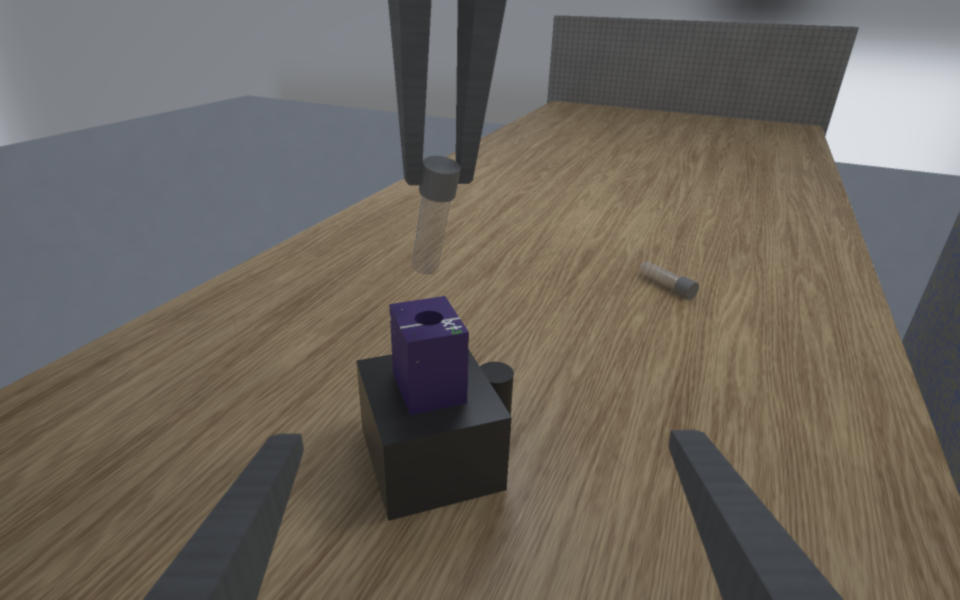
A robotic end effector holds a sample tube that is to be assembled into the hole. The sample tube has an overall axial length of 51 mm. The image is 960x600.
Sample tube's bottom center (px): (424, 267)
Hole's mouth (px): (428, 317)
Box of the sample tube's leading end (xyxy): [412, 259, 436, 274]
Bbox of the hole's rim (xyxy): [414, 310, 443, 325]
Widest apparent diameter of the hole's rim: 29 px
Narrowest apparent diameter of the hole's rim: 15 px
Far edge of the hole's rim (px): (428, 310)
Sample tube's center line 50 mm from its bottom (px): (441, 167)
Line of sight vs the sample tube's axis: 54.1°
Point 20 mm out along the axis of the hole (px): (428, 279)
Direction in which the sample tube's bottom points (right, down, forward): [-0.18, 0.77, 0.62]
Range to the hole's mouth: 27.0 cm
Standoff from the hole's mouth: 22 mm
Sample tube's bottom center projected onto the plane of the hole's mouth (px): (425, 309)
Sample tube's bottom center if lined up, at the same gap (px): (428, 274)
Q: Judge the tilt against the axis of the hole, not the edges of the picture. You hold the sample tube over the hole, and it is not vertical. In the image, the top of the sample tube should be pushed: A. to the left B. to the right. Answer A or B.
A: A
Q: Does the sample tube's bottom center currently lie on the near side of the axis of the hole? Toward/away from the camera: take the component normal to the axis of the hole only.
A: No
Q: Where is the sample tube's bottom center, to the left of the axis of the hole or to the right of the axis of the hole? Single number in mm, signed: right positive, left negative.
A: -1
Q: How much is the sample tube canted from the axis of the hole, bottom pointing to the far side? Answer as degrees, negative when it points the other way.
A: 10.9
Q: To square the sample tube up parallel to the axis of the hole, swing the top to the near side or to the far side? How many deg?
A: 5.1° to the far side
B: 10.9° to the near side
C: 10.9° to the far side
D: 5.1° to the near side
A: C
